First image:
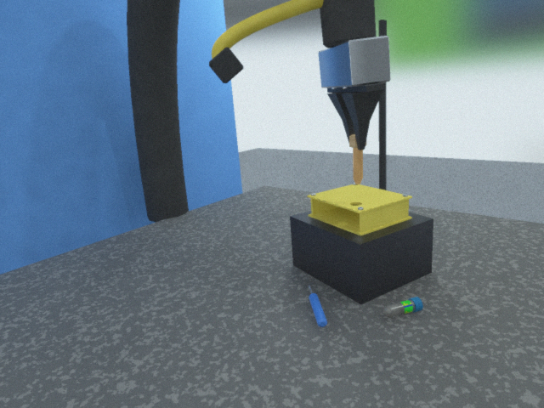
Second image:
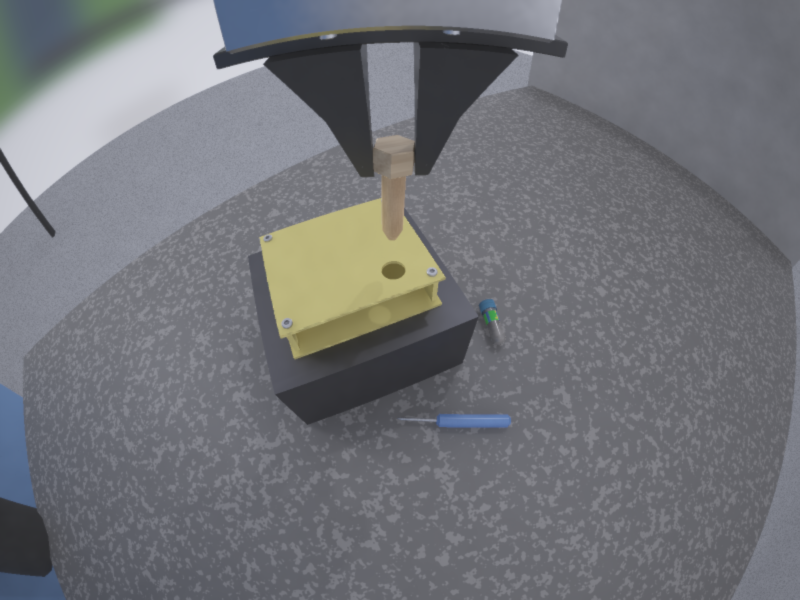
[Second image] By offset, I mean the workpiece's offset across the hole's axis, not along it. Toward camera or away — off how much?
2.6 mm away from the camera.

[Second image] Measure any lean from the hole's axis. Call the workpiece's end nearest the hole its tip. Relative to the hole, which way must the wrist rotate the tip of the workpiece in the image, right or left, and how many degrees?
Right, 3 degrees
